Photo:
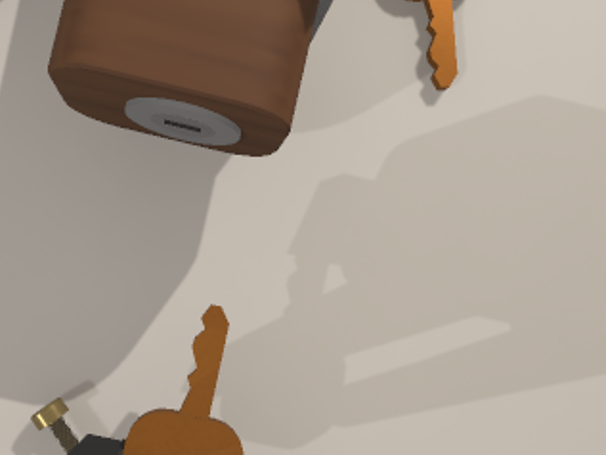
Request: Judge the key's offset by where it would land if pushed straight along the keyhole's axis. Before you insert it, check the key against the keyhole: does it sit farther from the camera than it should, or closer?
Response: Farther
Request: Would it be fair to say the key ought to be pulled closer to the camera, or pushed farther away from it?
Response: pulled
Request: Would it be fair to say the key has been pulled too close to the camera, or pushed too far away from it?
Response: pushed
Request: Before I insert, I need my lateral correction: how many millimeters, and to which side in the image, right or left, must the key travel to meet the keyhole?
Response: 14 mm, left
